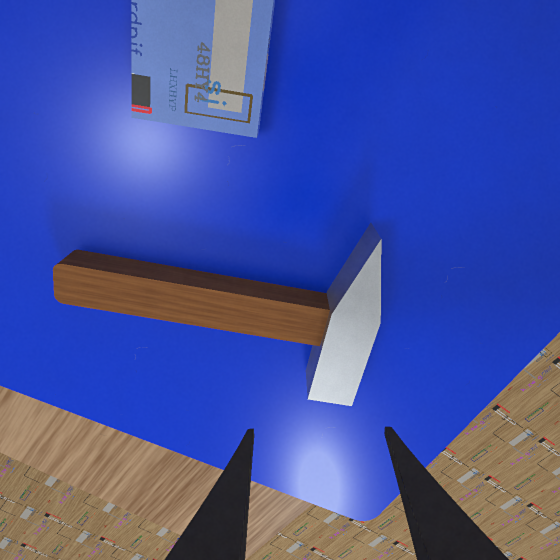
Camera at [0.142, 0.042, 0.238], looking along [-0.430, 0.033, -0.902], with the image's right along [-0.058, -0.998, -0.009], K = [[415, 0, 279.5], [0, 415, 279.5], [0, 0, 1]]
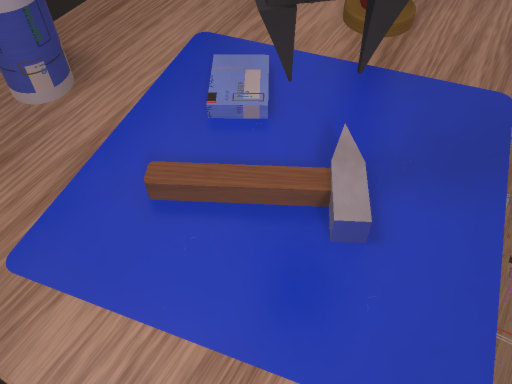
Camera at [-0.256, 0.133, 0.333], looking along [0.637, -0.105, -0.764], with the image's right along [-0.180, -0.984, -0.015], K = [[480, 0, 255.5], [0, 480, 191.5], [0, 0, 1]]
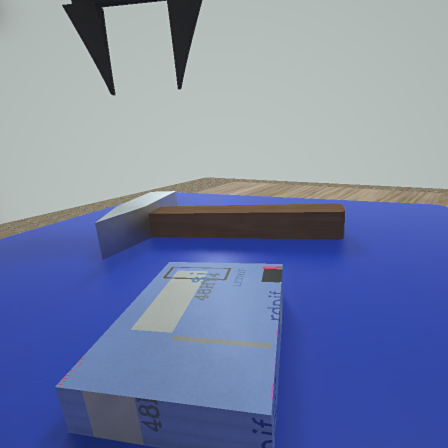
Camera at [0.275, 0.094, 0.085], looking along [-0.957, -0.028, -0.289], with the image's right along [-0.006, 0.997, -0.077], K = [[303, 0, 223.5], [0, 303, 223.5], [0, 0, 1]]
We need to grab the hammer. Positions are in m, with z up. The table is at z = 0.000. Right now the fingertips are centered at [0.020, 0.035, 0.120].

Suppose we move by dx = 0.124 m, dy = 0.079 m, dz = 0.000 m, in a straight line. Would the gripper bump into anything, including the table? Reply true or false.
false

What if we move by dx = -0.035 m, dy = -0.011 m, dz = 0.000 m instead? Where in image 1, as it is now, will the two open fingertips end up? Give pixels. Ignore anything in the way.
[286, 492] and [405, 491]

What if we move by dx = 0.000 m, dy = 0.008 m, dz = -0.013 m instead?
[235, 409] and [357, 407]

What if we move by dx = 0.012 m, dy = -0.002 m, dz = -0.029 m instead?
[260, 361] and [375, 358]

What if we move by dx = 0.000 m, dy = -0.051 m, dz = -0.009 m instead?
[381, 410] and [507, 408]

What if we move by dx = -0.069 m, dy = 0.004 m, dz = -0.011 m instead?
[258, 521] and [363, 520]

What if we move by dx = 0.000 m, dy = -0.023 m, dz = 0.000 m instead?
[313, 429] and [445, 427]
